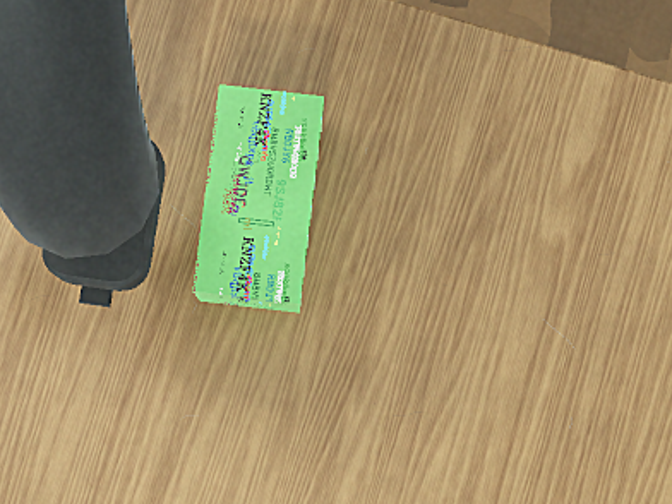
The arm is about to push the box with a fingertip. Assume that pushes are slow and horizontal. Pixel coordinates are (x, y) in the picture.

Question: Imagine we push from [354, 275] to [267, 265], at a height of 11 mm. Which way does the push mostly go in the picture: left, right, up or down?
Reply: left

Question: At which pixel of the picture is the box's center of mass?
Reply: [260, 201]

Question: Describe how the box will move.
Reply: It slides, and turns clockwise by about 20° (seen from above).
